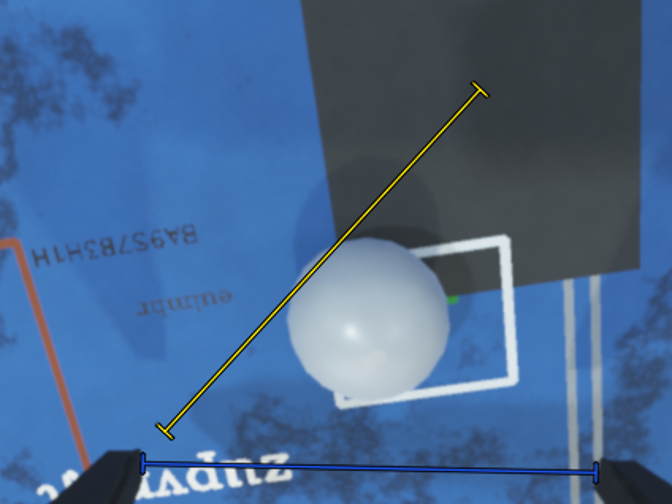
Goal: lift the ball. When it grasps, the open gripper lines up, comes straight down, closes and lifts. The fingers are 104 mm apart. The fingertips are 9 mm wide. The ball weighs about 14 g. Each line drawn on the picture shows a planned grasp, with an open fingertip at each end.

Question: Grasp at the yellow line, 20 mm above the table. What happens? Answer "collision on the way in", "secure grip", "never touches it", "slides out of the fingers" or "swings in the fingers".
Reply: slides out of the fingers
